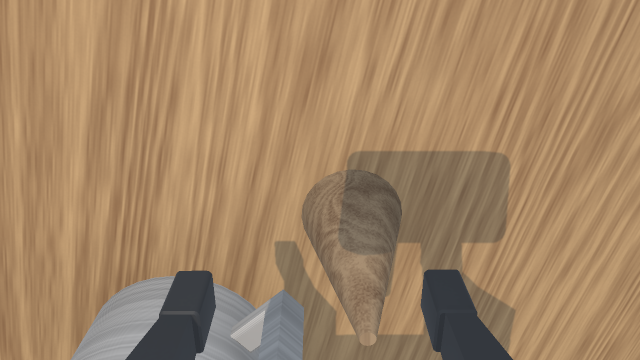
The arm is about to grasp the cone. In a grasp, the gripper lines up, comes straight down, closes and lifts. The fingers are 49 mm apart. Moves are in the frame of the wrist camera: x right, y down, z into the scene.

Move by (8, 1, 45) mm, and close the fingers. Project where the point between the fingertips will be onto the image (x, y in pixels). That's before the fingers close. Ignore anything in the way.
(342, 262)

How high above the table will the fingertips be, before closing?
40 mm

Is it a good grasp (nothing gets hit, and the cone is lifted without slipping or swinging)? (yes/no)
yes

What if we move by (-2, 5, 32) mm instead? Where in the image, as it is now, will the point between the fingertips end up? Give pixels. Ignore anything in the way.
(312, 281)

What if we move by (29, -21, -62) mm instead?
(577, 222)

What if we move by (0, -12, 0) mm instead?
(319, 236)

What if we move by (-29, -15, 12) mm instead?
(207, 221)

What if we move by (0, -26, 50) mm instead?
(318, 180)

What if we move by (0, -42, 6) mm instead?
(317, 115)

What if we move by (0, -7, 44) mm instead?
(318, 236)
